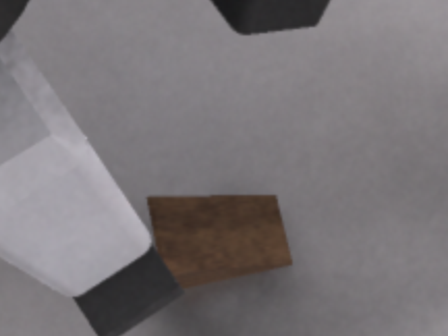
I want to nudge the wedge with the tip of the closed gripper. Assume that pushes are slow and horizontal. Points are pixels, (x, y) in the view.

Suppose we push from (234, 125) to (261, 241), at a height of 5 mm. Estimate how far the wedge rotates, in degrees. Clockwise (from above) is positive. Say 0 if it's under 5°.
43
